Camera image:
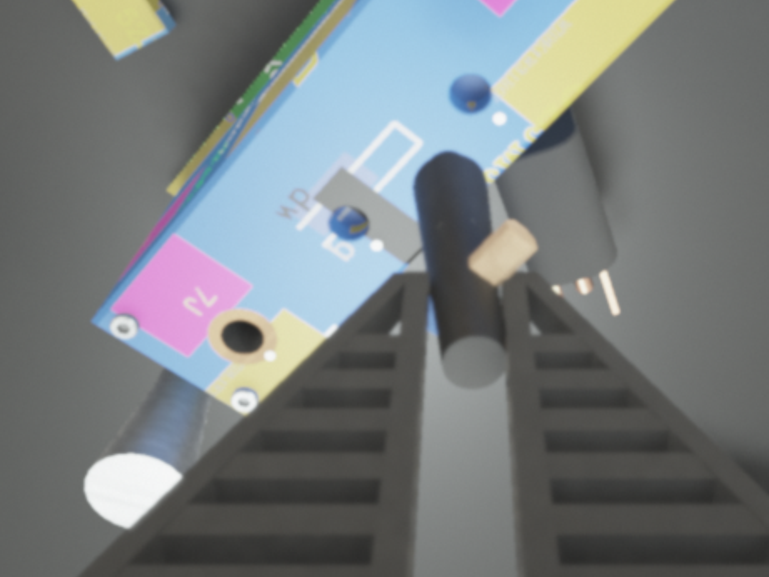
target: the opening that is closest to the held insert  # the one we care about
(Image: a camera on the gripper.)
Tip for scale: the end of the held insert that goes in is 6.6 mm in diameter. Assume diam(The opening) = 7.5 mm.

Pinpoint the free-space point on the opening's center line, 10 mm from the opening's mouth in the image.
(470, 117)
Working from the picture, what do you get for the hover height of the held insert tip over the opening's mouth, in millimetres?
26.6 mm
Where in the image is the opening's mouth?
(470, 94)
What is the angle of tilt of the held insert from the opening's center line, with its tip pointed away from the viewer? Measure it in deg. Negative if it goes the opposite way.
1
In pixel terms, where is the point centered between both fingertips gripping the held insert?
(465, 286)
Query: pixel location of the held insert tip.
(447, 169)
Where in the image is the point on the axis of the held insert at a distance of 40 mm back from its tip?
(471, 342)
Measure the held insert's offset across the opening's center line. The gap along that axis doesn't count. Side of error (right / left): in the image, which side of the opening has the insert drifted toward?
Left
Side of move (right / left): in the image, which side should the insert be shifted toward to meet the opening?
Right
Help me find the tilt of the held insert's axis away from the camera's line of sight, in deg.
26°
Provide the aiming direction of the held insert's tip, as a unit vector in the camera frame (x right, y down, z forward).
[-0.08, -0.38, 0.92]
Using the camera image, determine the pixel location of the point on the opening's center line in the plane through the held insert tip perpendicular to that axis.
(471, 162)
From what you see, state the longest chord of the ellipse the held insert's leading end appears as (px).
45 px
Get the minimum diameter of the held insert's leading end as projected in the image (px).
40 px
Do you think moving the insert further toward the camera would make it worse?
No
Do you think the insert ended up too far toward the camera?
No
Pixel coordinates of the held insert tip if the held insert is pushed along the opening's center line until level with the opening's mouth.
(450, 100)
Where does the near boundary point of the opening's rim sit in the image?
(470, 74)
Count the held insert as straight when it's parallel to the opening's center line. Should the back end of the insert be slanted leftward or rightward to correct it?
It should be slanted leftward.
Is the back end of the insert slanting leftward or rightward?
It slants rightward.
